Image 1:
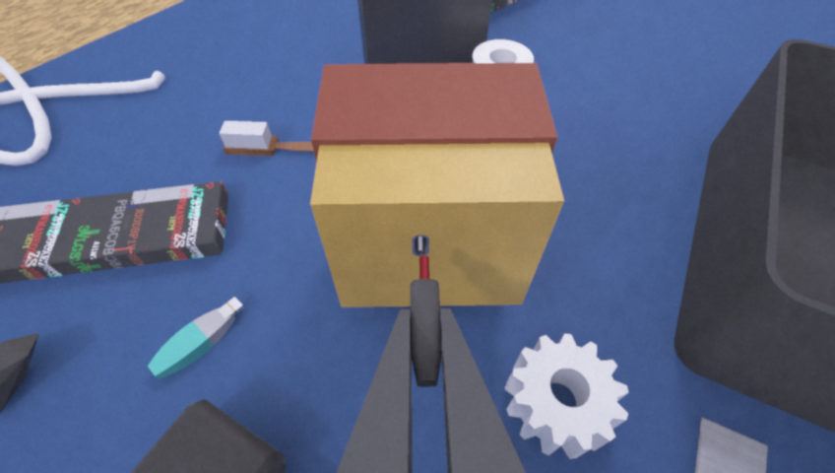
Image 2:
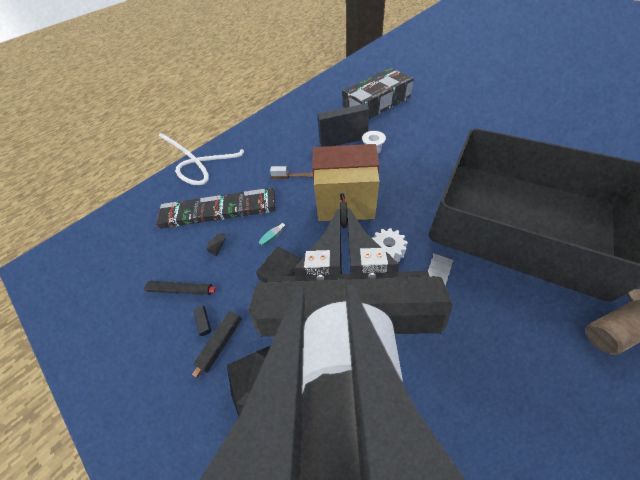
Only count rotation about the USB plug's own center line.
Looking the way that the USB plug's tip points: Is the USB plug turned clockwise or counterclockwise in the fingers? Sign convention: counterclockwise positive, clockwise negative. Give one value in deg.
0.0
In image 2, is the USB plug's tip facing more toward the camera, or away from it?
Away
